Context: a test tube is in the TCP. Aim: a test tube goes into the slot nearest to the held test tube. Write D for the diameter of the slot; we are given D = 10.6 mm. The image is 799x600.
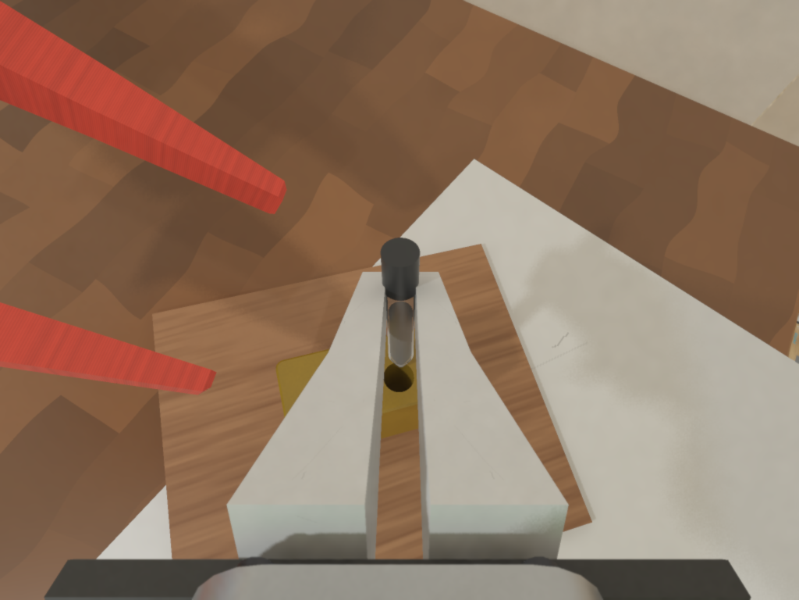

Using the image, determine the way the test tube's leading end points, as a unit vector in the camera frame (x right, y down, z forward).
[0.00, 0.60, 0.80]

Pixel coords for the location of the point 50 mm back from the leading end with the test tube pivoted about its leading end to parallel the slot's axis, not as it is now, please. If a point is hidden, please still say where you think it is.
[413, 302]

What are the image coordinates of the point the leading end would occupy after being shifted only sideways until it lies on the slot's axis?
[399, 374]

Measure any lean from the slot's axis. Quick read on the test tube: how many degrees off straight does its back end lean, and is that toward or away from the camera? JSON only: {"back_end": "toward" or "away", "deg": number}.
{"back_end": "away", "deg": 10}

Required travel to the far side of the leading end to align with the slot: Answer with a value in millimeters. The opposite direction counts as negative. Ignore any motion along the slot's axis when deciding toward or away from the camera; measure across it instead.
-3.6

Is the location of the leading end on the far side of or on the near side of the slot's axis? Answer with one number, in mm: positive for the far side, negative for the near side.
3.6

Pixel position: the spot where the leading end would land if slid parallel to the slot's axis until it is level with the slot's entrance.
[400, 367]

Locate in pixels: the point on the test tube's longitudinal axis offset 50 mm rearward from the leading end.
[400, 271]

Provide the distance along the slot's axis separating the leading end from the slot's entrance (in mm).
2.7 mm

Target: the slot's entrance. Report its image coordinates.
[398, 377]

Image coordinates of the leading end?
[401, 364]

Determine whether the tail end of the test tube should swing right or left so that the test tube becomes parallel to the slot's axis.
Right

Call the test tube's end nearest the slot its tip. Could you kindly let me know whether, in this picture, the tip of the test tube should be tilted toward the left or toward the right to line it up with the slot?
The tip should be tilted toward the left.
